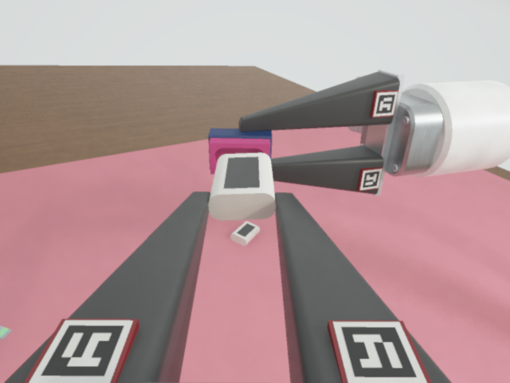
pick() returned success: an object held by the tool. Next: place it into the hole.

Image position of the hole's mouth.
[239, 159]

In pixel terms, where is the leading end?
[244, 164]

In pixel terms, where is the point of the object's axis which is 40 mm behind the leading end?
[242, 200]

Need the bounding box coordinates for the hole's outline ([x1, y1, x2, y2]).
[214, 147, 265, 170]

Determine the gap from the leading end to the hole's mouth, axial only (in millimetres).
20.0 mm

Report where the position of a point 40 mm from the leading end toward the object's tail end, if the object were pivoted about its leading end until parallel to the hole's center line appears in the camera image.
[242, 201]

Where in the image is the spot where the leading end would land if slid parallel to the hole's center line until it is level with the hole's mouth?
[244, 150]

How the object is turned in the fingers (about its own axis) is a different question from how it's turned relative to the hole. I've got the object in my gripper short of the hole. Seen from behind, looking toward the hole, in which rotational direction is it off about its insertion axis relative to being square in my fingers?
Counter-clockwise

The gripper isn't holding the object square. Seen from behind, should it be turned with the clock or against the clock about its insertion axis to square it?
It should be turned with the clock.

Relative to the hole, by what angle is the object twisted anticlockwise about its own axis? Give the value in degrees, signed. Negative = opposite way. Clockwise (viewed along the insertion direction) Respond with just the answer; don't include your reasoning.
3

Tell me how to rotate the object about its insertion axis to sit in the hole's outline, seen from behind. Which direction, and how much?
Clockwise, 3 degrees

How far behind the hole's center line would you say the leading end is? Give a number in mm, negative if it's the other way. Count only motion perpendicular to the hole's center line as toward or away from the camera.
-5.7
